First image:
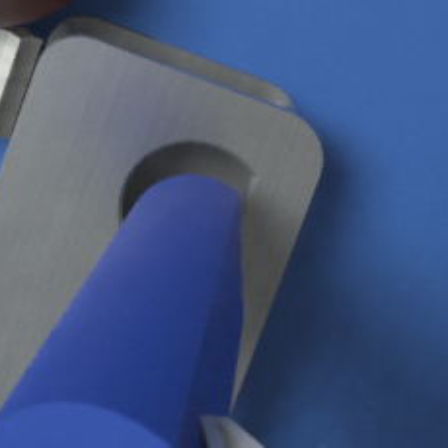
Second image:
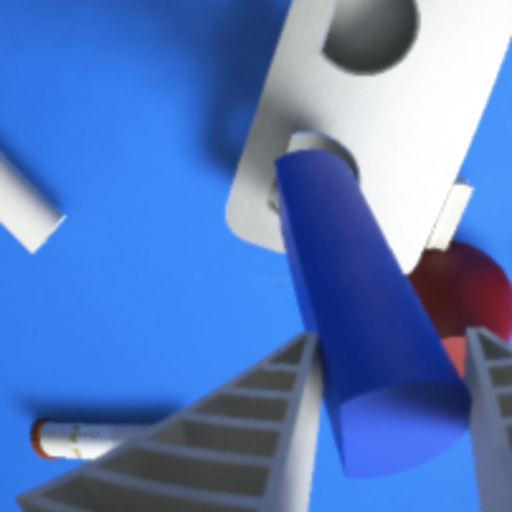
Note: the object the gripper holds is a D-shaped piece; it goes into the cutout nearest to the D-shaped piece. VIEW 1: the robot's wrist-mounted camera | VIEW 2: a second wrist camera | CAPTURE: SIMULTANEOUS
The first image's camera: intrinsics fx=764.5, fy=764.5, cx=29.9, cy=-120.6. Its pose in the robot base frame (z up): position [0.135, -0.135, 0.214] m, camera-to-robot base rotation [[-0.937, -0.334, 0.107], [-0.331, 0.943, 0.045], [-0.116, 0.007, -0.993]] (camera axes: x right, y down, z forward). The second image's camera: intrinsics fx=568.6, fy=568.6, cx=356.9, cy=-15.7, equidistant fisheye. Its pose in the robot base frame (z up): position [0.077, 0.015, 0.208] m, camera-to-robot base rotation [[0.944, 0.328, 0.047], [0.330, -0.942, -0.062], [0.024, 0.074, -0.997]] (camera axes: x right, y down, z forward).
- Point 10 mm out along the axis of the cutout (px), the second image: (306, 192)
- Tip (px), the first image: (197, 251)
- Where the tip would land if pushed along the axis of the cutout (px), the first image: (191, 221)
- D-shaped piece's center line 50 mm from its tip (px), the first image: (159, 365)
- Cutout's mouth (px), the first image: (193, 215)

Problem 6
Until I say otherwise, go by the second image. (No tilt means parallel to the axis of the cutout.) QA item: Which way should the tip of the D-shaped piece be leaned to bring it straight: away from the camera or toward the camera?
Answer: The tip should be leaned 4° away from the camera.

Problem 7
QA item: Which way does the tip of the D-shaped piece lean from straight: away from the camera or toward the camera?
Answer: The tip leans 4° toward the camera.

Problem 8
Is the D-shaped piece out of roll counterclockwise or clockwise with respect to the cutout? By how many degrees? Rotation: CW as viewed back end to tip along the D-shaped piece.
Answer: Counterclockwise, 21°

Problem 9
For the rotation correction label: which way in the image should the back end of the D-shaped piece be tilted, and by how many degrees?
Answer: Left, 13°

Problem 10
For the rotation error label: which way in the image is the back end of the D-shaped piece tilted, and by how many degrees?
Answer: Right, 13°
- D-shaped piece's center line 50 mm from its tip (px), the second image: (341, 296)
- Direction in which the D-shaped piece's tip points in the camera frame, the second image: [-0.24, -0.17, 0.95]
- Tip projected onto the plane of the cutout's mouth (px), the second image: (309, 176)
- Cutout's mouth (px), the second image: (308, 179)
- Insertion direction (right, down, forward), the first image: [0.12, -0.01, 0.99]

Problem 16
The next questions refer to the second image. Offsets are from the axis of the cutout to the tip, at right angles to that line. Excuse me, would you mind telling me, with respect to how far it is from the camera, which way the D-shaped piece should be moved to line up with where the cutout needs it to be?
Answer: Farther from the camera

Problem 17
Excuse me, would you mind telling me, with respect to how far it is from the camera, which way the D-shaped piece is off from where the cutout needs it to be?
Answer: Too near the camera
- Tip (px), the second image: (306, 194)
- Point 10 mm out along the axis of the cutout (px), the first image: (197, 235)

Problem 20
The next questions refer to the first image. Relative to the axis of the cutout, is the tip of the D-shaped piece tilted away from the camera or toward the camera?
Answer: Away

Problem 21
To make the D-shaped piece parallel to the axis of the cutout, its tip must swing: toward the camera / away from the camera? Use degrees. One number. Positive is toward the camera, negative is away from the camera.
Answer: 9

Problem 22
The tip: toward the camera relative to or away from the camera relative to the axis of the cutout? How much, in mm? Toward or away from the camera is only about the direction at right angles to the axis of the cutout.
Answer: Away, 1 mm

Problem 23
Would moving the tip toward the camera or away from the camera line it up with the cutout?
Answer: Toward
